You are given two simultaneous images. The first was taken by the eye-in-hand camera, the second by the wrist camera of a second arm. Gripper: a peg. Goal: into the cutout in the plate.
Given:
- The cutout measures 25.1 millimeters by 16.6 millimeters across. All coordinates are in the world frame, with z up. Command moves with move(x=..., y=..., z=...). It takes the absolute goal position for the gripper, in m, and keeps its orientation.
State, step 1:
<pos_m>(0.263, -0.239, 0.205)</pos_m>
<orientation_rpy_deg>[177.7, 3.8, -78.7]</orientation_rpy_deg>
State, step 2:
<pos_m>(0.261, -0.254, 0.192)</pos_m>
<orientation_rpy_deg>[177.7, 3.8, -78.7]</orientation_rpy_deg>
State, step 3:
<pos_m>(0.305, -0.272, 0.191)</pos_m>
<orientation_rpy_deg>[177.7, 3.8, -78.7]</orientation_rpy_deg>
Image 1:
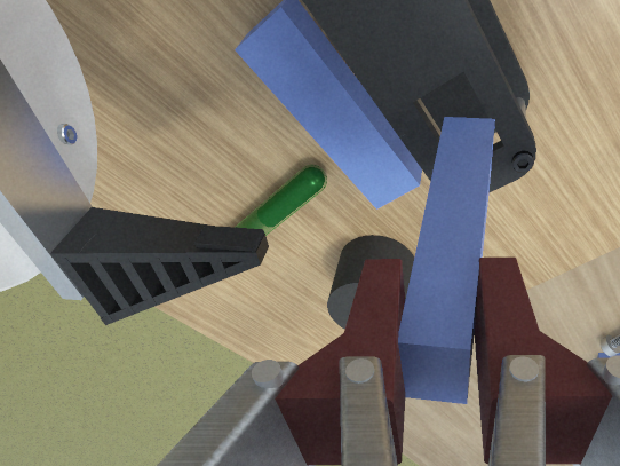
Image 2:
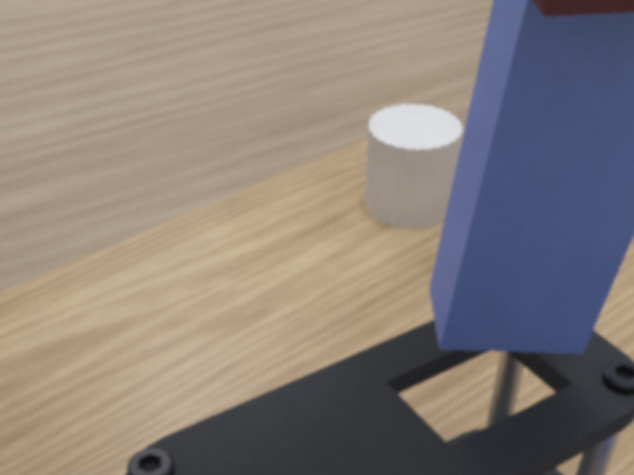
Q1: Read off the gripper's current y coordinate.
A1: -0.272

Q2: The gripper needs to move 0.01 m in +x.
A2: move(x=0.315, y=-0.272, z=0.191)
